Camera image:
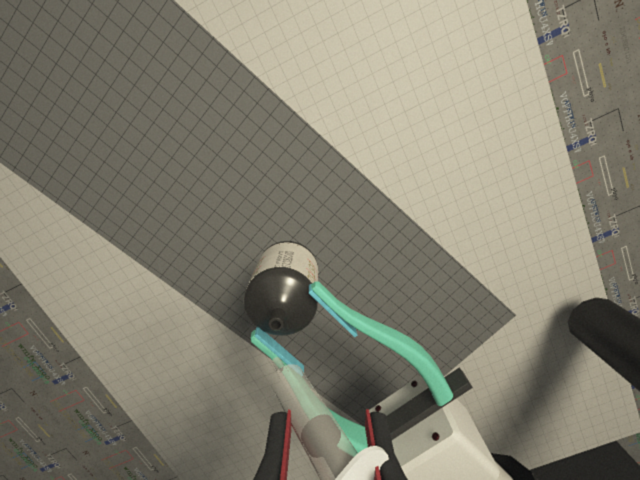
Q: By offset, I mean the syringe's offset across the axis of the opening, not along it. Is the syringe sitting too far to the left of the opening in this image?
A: No

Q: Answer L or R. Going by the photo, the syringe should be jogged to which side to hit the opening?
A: L

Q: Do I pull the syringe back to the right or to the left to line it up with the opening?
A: left

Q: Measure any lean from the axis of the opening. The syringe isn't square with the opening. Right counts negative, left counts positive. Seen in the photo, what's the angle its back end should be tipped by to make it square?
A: 27°

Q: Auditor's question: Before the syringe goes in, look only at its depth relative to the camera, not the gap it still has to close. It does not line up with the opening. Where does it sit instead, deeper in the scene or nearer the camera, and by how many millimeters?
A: Deeper in the scene, 1.5 mm
